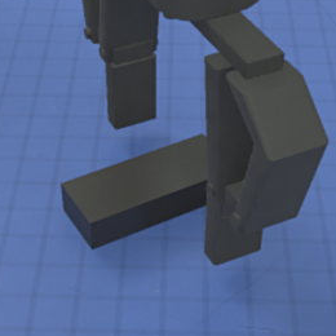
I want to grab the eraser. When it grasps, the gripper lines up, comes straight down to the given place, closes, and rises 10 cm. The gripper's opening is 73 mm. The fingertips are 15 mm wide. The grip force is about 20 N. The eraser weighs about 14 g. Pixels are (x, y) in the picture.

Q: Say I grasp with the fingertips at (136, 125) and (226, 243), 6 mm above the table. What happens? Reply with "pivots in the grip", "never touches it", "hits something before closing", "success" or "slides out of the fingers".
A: success
